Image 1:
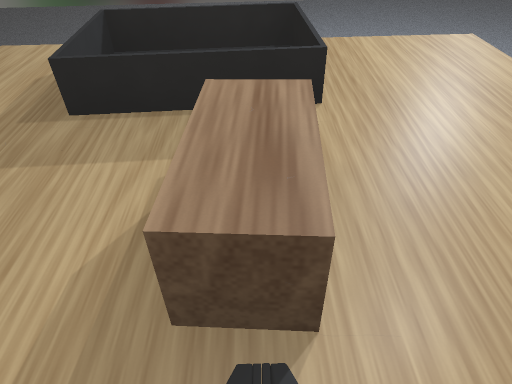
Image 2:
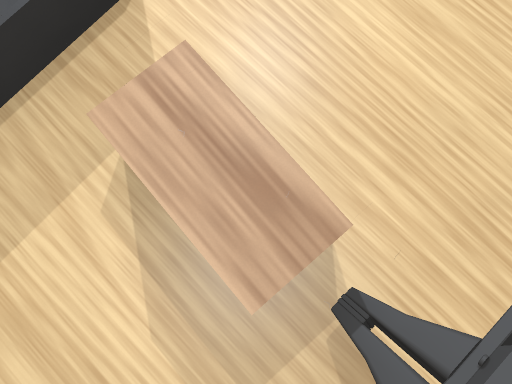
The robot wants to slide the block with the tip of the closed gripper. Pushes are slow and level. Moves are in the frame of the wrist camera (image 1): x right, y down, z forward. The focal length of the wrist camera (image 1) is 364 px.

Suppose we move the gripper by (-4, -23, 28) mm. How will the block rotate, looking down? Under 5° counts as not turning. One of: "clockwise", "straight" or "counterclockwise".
straight

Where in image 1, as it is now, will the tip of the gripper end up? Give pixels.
(250, 281)
